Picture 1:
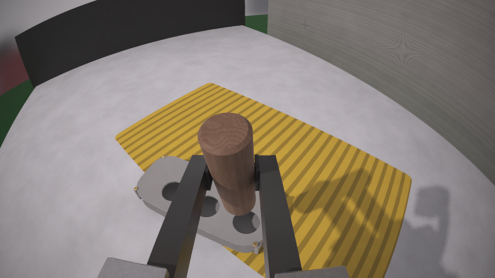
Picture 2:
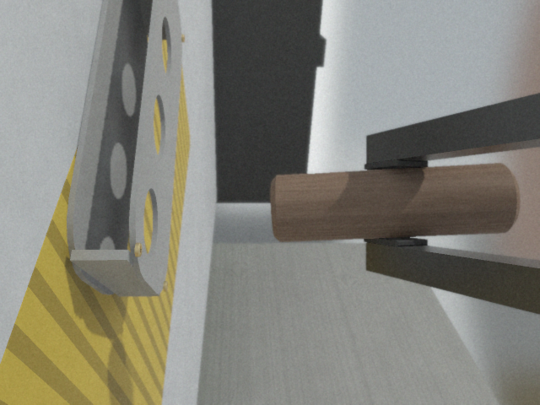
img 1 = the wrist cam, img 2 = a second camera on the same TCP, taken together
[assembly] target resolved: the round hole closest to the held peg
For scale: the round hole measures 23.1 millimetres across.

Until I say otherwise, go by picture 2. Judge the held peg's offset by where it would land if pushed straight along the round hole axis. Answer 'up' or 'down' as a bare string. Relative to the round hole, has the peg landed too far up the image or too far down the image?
up

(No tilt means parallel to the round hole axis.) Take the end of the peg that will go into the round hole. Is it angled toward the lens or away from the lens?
Away from the lens

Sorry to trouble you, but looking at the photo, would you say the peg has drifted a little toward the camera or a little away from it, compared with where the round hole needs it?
toward

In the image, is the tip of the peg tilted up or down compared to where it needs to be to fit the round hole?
down

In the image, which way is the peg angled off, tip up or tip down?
Tip down

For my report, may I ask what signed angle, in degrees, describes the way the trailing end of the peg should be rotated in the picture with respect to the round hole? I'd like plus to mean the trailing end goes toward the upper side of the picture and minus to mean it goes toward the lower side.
-3°
